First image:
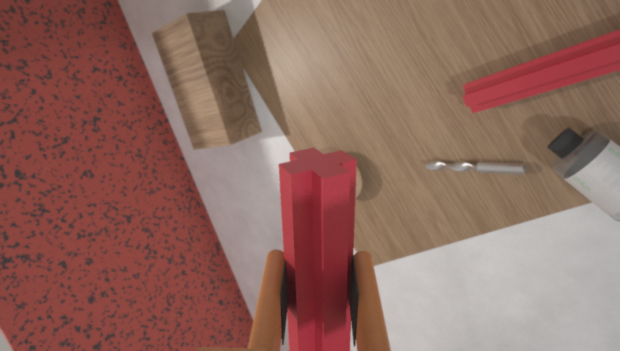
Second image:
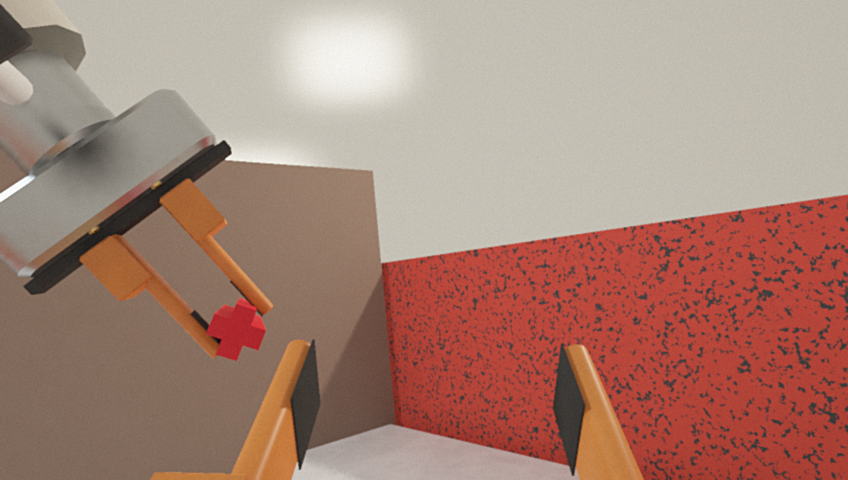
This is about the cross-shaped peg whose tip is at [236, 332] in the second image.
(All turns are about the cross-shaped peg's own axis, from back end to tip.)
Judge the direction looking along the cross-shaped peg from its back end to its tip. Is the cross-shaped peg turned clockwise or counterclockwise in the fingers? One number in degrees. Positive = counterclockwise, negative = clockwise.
-29
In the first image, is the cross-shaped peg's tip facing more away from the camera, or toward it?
Toward
